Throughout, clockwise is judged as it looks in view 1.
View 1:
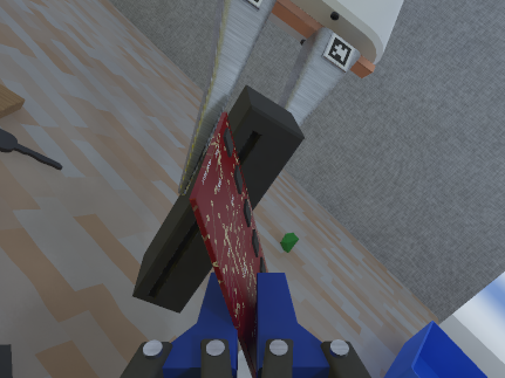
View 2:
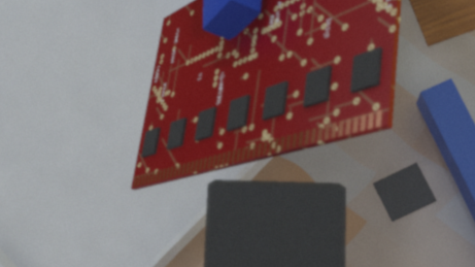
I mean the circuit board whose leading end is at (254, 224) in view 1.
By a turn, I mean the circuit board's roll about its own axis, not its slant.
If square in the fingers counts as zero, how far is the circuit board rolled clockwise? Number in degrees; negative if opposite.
-13.5
